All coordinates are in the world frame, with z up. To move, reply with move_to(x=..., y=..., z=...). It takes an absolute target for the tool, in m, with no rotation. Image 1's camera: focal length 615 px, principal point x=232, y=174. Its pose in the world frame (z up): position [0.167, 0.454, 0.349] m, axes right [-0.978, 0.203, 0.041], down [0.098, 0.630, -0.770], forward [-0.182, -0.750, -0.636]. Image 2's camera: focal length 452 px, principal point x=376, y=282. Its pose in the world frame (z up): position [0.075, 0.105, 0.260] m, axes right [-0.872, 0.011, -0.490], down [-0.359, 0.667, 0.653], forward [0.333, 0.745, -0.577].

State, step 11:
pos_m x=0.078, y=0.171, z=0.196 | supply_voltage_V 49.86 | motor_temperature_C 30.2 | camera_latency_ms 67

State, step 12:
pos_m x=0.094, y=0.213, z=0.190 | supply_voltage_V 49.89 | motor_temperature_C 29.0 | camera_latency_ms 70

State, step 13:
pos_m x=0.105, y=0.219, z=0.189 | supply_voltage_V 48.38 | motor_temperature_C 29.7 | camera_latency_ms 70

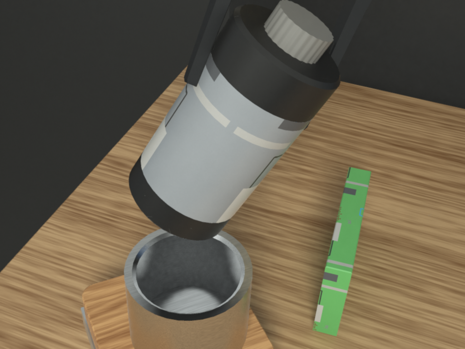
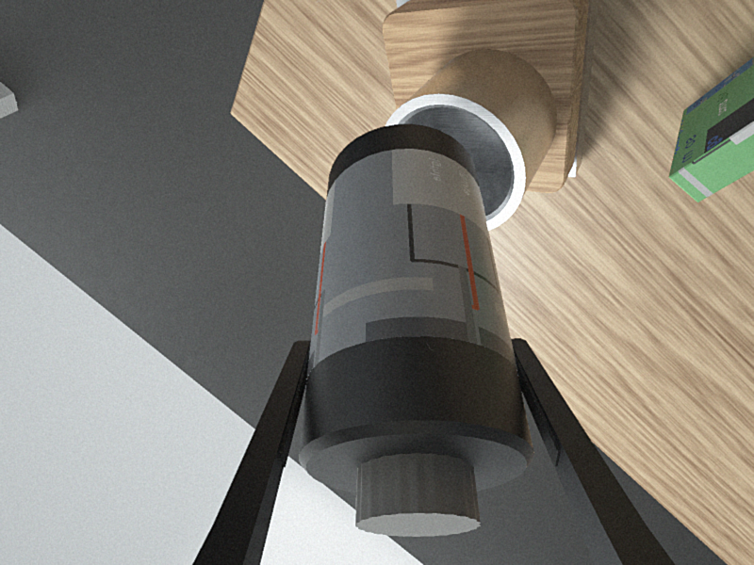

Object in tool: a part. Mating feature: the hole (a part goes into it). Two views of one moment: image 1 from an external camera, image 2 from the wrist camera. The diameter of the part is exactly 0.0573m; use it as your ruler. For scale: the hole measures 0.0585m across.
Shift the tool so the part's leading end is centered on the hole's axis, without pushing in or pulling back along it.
move_to(x=0.101, y=0.234, z=0.189)

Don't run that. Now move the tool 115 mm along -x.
move_to(x=-0.010, y=0.219, z=0.189)
